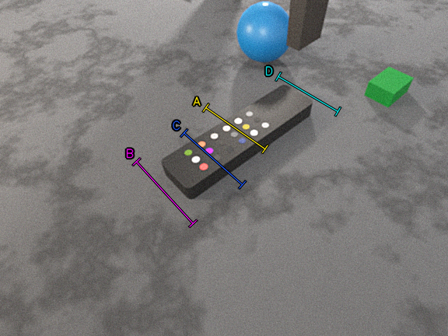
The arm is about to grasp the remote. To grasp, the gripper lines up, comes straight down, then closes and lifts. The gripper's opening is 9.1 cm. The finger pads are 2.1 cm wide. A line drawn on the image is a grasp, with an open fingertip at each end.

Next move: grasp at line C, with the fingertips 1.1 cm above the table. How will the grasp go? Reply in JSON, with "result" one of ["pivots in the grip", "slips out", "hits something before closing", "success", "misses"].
{"result": "success"}
